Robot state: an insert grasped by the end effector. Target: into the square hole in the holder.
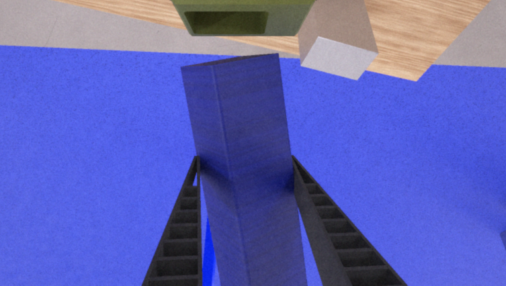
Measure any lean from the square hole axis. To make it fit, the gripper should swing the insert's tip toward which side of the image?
Right

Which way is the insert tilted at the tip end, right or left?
Left

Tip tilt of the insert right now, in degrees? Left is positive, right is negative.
+9°

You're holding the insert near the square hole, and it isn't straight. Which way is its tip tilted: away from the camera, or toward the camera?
toward

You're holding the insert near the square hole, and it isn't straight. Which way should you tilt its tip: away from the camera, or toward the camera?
away

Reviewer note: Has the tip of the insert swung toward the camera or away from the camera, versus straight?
The tip has swung 14° toward the camera.
